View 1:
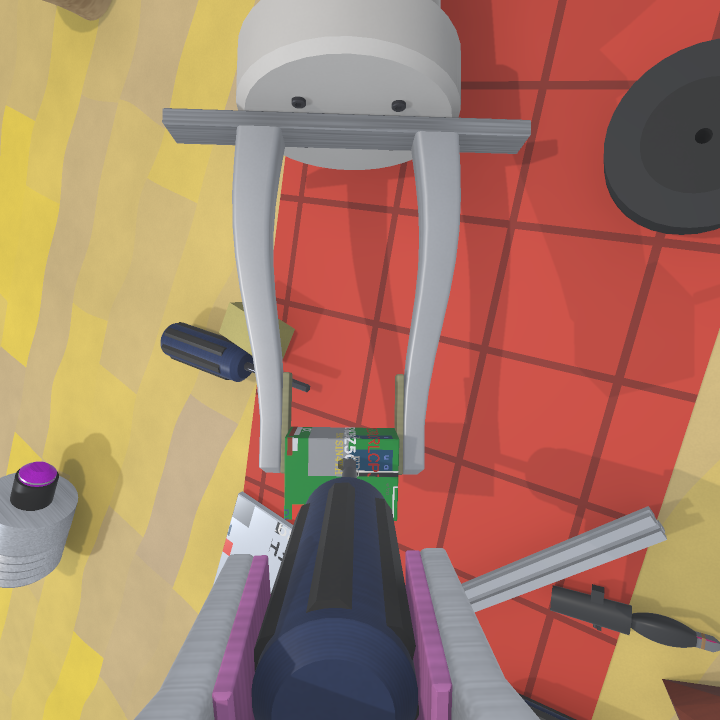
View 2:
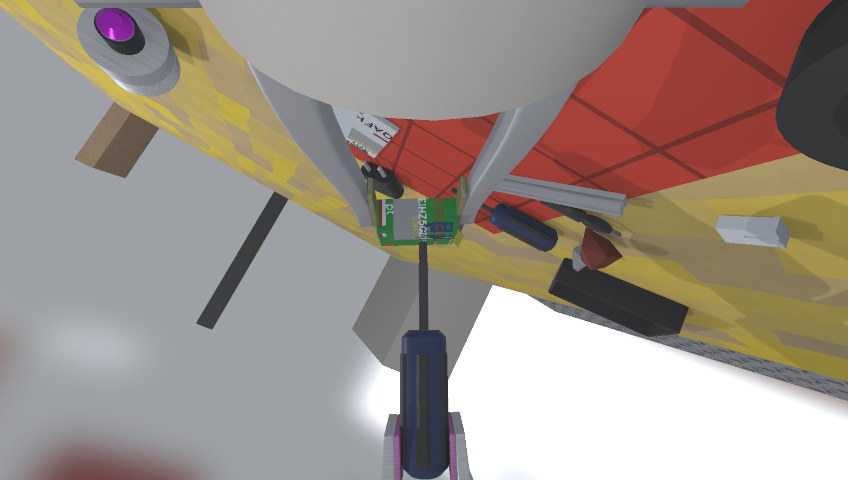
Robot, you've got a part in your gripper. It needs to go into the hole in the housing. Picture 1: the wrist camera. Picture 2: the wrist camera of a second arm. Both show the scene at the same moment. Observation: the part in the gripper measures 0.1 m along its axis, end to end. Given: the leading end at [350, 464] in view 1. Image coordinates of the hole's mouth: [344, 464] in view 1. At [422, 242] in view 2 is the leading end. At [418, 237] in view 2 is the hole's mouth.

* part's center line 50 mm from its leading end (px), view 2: [424, 350]
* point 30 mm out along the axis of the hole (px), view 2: [420, 299]
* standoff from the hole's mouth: 3 mm
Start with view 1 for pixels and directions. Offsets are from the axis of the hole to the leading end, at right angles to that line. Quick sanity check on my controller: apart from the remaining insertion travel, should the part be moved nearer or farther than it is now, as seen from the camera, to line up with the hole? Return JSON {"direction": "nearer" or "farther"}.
{"direction": "farther"}
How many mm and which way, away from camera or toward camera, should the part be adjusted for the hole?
1 mm away from the camera.
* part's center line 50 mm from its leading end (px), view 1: [345, 530]
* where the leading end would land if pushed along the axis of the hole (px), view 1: [350, 461]
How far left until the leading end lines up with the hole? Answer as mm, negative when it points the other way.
2
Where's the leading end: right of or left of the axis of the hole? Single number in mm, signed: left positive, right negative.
-2
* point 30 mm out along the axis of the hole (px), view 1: [343, 497]
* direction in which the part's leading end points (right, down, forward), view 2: [-0.01, -0.98, 0.22]
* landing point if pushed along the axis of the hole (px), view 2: [422, 236]
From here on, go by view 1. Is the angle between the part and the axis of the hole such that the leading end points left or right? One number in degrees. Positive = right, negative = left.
1
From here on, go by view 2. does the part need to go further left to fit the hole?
yes
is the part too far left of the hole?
no
